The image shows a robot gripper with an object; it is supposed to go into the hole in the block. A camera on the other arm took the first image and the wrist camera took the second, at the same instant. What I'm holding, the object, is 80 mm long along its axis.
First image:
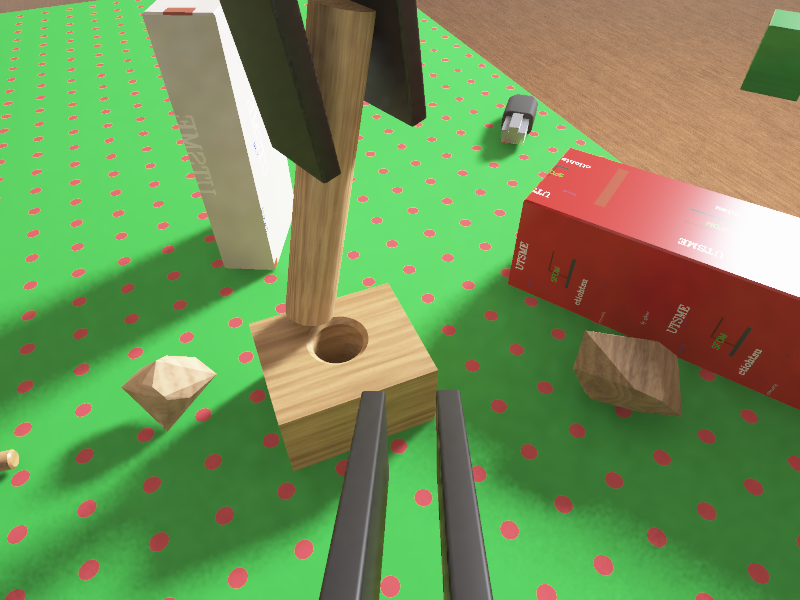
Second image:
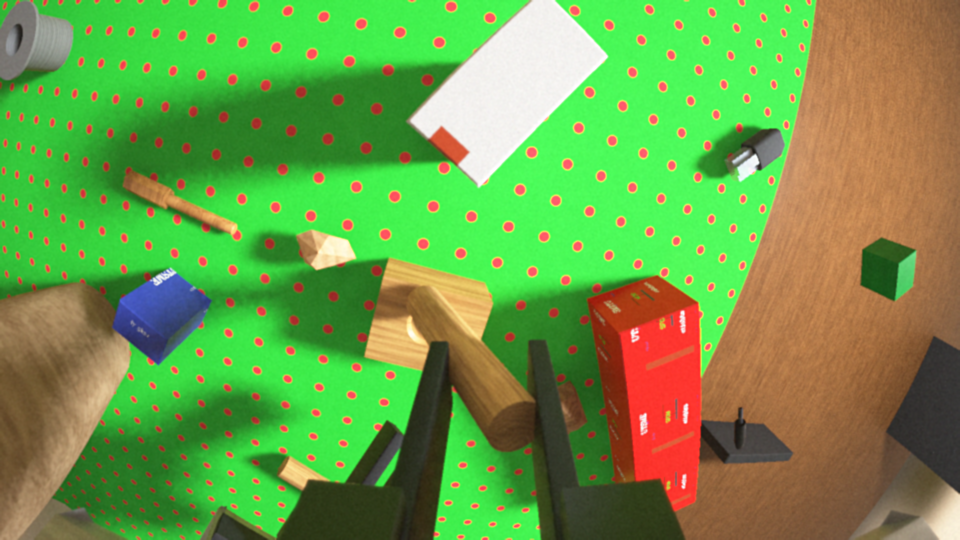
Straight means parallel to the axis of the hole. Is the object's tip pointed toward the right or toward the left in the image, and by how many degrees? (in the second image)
Toward the left, 15°
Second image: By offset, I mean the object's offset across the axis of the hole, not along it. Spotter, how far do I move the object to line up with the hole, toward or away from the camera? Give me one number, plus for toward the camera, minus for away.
-11.4 mm
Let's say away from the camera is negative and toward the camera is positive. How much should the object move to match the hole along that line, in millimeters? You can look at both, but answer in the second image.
-11.4 mm
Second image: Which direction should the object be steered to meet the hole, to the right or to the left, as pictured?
It should be steered to the right.
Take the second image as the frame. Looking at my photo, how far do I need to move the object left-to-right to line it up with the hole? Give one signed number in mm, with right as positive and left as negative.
+1.8 mm
